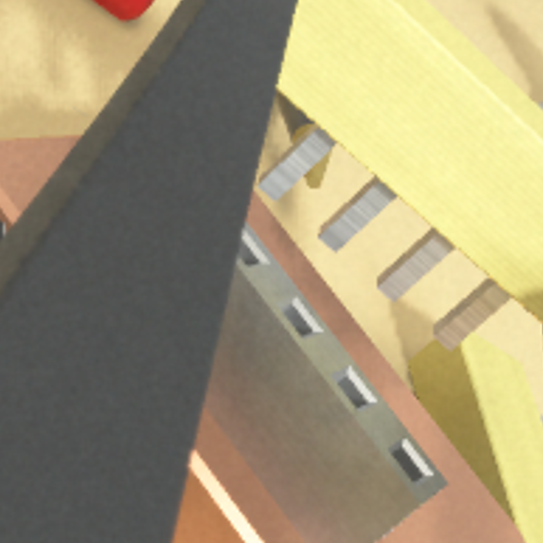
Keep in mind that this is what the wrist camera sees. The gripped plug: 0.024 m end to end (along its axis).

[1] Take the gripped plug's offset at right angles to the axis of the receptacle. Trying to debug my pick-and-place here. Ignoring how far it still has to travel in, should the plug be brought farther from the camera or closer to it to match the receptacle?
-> Closer
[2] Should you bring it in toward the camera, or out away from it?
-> In toward the camera
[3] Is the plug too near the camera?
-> No
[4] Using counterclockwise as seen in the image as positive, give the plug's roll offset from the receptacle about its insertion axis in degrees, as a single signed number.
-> 29
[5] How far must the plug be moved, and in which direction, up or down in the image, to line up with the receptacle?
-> 4 mm down
